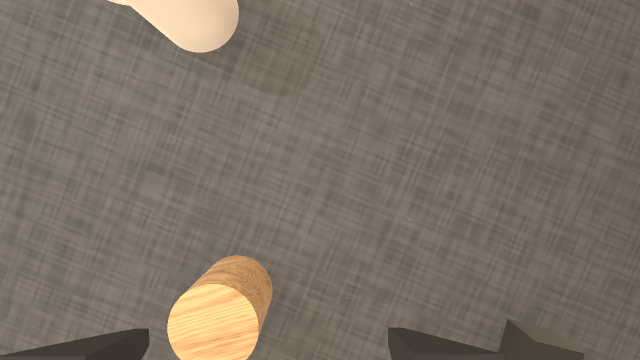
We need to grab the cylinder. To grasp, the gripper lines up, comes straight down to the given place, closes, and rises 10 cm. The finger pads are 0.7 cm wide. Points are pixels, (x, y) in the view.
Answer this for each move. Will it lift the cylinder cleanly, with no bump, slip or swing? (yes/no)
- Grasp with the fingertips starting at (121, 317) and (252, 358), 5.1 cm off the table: no
